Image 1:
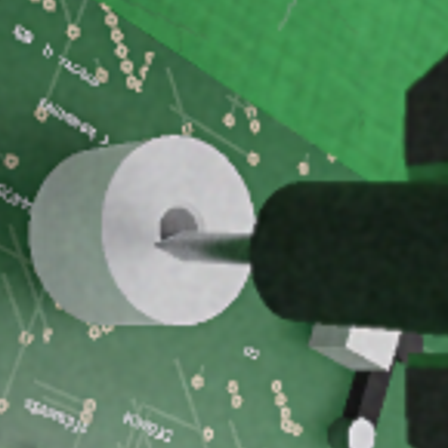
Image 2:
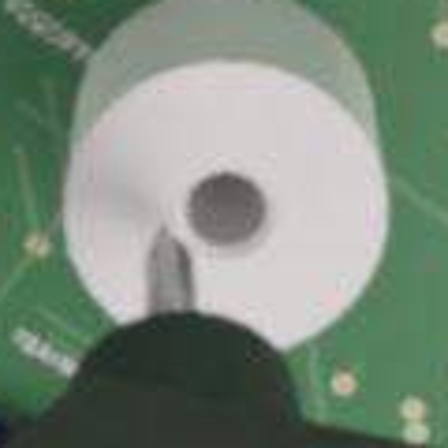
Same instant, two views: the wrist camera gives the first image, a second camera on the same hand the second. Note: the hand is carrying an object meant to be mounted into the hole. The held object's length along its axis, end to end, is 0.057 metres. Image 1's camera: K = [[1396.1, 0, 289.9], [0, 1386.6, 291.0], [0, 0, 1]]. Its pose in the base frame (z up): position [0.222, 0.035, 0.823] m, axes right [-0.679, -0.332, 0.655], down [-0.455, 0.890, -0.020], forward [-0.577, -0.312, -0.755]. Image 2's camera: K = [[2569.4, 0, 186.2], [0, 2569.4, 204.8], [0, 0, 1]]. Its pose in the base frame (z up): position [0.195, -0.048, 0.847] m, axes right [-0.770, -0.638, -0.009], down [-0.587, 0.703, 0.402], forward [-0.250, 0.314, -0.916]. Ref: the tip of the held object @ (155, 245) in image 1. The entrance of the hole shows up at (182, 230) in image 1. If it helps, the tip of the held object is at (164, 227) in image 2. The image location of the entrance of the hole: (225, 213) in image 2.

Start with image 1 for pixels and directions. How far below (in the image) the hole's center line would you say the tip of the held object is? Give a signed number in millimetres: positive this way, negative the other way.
1.1

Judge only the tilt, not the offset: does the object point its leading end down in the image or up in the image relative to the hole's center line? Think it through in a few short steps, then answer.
Leading end at (155, 245)
30 mm back along its center line: (418, 257)
If it were straight, that would be at (397, 226)
The difference has a component of 33.0 px down in the image
At about 13.6 px/mm, that's 33.0 / 13.6 = 2.4 mm
Its back end leans asin(2.4 / 30) = 5° that way, so its leading end points up in the image
Answer: up

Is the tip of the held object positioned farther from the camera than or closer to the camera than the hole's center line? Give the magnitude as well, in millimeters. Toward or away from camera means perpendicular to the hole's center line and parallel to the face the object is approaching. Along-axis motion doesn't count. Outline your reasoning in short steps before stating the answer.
Image 1: leading end at (155, 245), hole at (182, 230)
Image 2: leading end at (164, 227), hole at (225, 213)
Let g be the gap along the axis, d the offset away from image 1's camera, and s the offset downward in image 1
s ≈ 1.1 mm
In image 1 it looks -2.4 mm out along the axis: 0.6 g + 0.8 d - 0.01 s = -2.4
In image 2 it looks -3.3 mm across the axis (right is positive): 0.99 d - 0.14 s = -3.3
Solving: g = 0.3 mm, d = -3.2 mm
Answer: 3.2 mm closer

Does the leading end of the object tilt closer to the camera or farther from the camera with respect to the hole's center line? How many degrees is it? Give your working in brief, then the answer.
If it were straight, the object would be seen about 36° from end-on
It's seen about 40° from end-on
Its back end leans 40 - 36 = 4° farther from the camera, so its leading end points closer to the camera
Answer: 4° closer
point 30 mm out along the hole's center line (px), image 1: (423, 209)
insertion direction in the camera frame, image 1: [-0.66, 0.02, 0.76]
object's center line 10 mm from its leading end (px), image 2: (173, 324)
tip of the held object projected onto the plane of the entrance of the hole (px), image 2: (164, 225)
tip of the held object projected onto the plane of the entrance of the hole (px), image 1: (154, 245)

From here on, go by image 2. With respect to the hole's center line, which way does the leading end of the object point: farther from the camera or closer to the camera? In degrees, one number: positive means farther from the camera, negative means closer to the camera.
-5

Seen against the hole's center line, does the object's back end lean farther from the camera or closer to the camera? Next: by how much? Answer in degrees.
5° farther

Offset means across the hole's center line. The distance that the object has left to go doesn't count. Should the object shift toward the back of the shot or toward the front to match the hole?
Toward the front

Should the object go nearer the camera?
Yes
